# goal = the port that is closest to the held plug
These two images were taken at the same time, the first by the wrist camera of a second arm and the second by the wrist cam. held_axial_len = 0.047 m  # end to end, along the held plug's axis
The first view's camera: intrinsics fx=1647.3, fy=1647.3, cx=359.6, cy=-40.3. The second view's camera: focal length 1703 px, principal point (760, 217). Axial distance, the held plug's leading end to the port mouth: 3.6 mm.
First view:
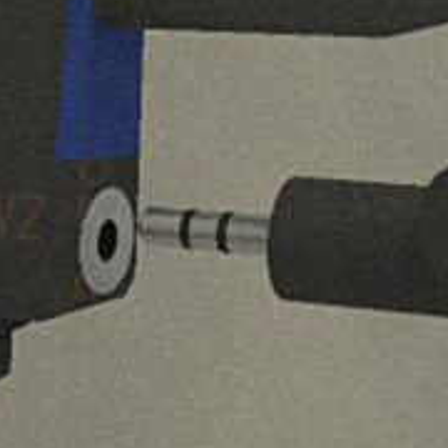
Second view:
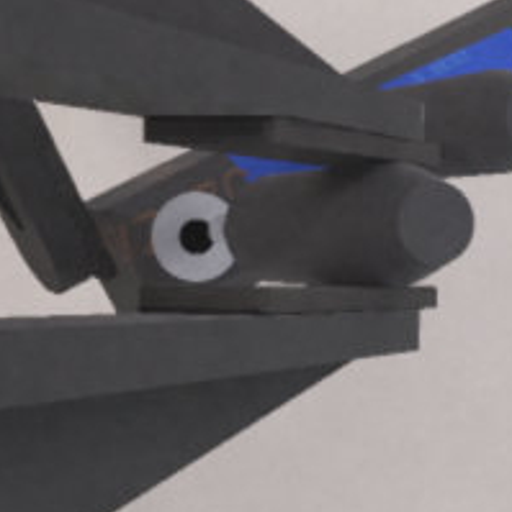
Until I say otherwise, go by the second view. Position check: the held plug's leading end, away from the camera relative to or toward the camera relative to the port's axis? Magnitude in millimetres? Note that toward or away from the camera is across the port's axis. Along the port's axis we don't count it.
1.5 mm away

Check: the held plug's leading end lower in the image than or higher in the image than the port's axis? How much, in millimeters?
0.5 mm higher

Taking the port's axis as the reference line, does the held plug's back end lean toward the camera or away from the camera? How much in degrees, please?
0 degrees
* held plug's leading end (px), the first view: (145, 225)
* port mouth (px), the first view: (107, 240)
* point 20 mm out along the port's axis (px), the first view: (316, 259)
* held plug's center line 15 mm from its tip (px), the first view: (302, 239)
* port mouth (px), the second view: (196, 236)
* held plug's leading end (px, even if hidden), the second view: (224, 230)
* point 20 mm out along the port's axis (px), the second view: (272, 233)
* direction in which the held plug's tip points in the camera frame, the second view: [-0.61, 0.02, 0.79]
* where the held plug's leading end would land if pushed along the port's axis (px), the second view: (211, 231)
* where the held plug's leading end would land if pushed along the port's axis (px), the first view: (108, 222)

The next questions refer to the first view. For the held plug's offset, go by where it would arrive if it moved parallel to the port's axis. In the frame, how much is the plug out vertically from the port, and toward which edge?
1.6 mm, toward the top edge

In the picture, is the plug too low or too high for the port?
It's too high in the picture.
